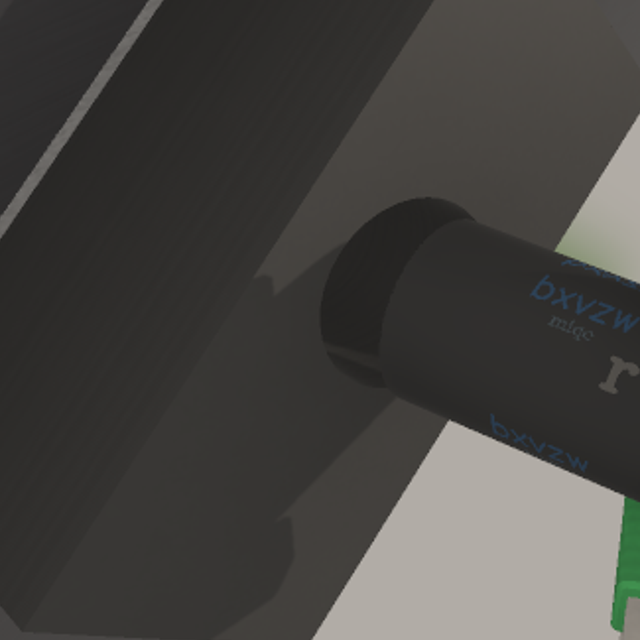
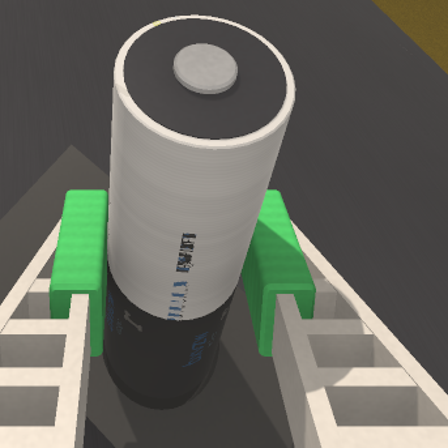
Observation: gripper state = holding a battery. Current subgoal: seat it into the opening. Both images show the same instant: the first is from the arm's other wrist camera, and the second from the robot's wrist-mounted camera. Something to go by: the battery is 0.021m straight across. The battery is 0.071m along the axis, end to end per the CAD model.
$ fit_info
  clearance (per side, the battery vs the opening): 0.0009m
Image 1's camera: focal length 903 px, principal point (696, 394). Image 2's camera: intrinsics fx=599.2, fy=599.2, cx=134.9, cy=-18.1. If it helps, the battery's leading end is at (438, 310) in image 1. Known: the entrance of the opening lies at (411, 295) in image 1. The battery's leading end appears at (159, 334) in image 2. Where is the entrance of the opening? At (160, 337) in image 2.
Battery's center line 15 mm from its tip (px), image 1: (558, 358)
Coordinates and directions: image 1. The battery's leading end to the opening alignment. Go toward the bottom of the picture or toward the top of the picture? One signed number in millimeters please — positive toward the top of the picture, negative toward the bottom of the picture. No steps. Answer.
-0.1
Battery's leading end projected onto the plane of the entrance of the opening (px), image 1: (411, 294)
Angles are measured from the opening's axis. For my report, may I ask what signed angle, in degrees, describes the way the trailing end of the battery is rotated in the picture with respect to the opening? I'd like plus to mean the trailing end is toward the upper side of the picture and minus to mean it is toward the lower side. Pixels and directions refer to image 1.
+8°
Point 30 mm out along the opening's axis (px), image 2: (166, 313)
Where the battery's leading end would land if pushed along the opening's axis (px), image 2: (159, 337)
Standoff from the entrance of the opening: 4.5 mm
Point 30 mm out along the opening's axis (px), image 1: (611, 413)
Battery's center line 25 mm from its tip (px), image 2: (171, 267)
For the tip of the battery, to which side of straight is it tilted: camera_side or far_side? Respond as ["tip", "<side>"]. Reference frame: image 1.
["tip", "camera_side"]
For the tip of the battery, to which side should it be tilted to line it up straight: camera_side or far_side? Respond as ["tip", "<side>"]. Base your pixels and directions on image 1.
["tip", "far_side"]
